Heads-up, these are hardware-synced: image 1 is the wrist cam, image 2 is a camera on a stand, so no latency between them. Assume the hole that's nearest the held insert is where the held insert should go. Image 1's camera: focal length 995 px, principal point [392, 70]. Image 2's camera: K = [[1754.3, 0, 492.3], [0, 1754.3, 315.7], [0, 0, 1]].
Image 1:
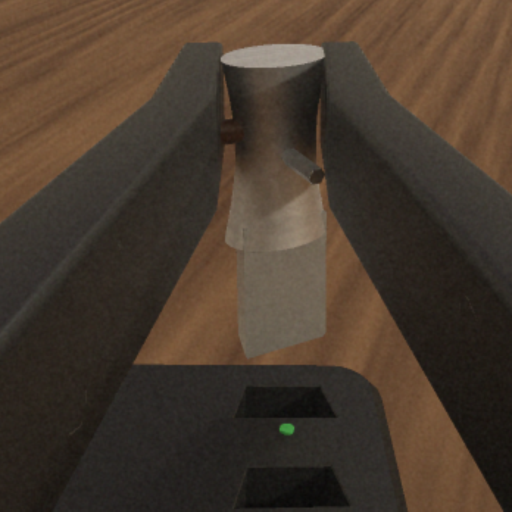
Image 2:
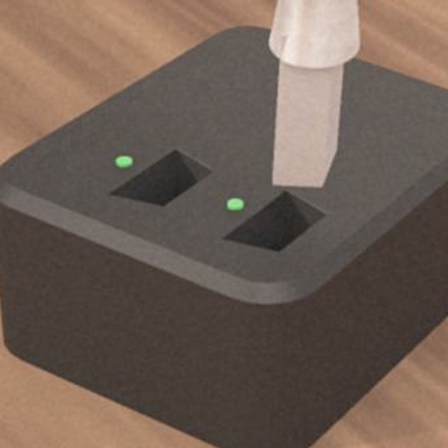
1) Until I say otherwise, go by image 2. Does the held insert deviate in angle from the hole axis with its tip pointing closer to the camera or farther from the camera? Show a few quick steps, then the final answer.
Tip at [305, 167]
20 mm back along its center line: [316, 19]
If it were straight, that would be at [309, 23]
The difference has a component of 4.7 px farther from the camera
At about 3.74 px/mm, that's 4.7 / 3.74 = 1.3 mm
Its tail end leans asin(1.3 / 20) = 4° that way, so its tip points closer to the camera
Answer: Closer
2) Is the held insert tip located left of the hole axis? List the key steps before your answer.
Tip at [305, 167], hole at [278, 222]
Gap along the axis ≈ 8.6 mm
Pushed straight in, it lands at [304, 224]
Its miss has a component of 25.8 px right
Scale that way ≈ 7.8 px/mm
Offset = 25.8 / 7.8 = 3.3 mm
Answer: No
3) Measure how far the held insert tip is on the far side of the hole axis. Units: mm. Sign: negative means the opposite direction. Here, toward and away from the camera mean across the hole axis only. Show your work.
Image 2: tip at [305, 167], hole at [278, 222]
Image 1: tip at [277, 337], hole at [284, 400]
Let g be the gap along the axis, d the offset away from image 2's camera, and s the offset to the right in image 2
s ≈ 3.3 mm
In image 2 it looks 7.0 mm out along the axis: 0.84 g + 0.54 d = 7.0
In image 1 it looks 8.7 mm out along the axis: 0.82 g - 0.36 d + 0.44 s = 8.7
Solving: g = 8.6 mm, d = -0.5 mm
Answer: -0.5
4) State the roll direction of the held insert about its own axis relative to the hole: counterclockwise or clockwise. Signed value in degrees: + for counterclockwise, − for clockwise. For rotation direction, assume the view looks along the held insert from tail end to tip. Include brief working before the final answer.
Across its tip, its midline runs from [283, 163] to [328, 170]
Matched to the hole, that would run from [286, 160] to [325, 174]
So it's rolled about 23° counterclockwise
Answer: 23
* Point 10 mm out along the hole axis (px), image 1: [289, 340]
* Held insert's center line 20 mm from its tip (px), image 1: [276, 212]
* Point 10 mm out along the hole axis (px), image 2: [279, 155]
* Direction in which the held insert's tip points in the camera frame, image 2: [-0.12, 0.85, 0.52]
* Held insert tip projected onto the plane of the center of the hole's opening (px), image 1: [273, 388]
